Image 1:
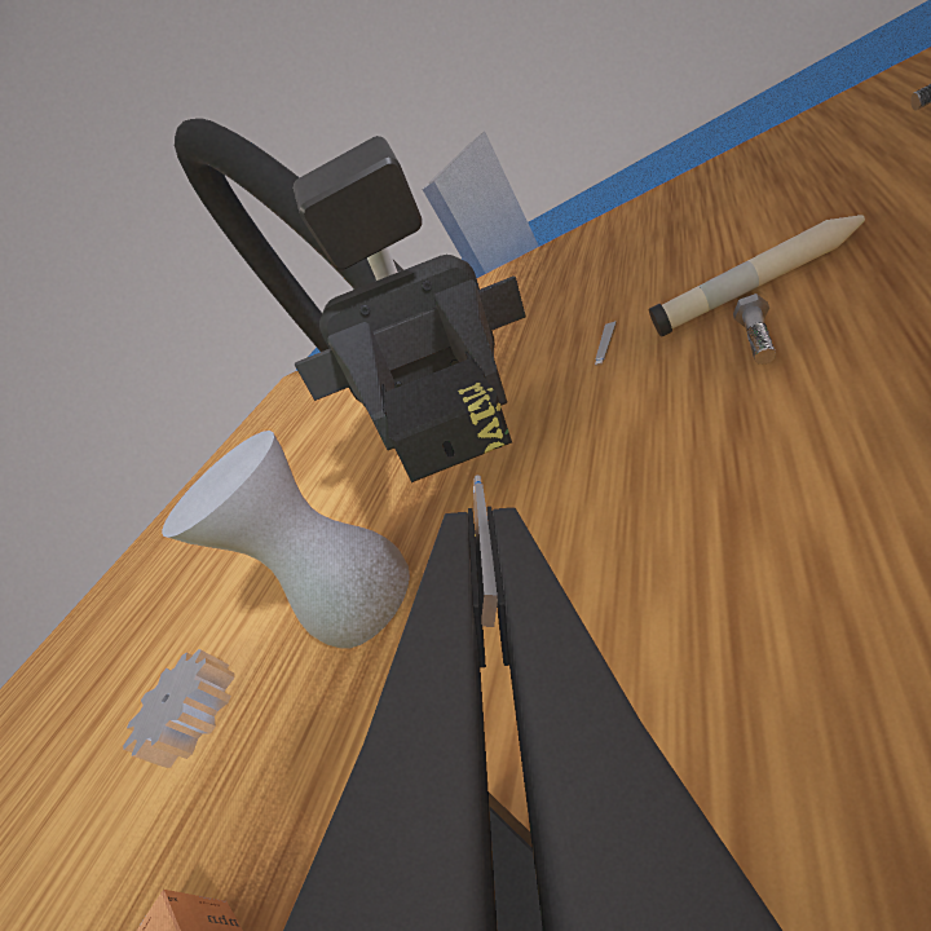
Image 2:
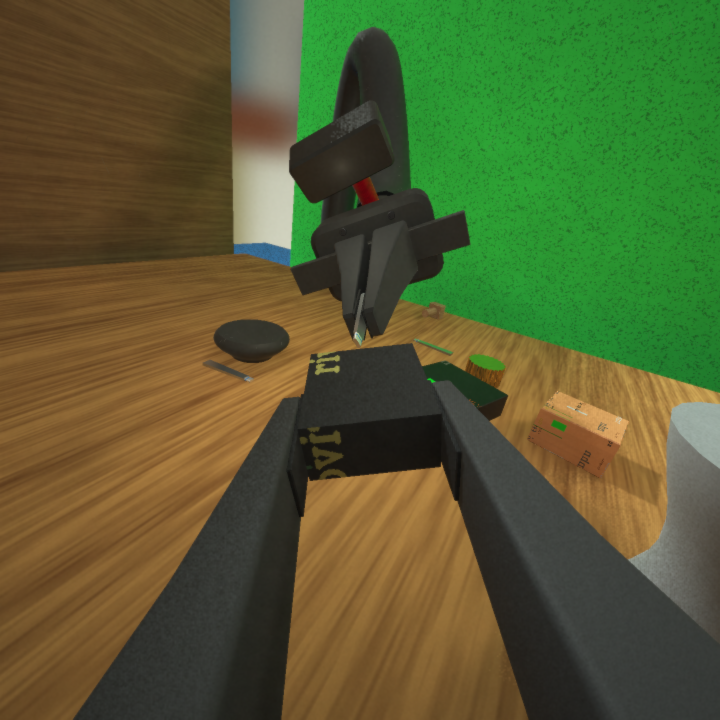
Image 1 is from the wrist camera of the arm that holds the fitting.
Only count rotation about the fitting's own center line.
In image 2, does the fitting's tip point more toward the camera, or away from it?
toward

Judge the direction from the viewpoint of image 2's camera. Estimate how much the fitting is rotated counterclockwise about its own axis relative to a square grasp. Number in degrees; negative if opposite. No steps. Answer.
9
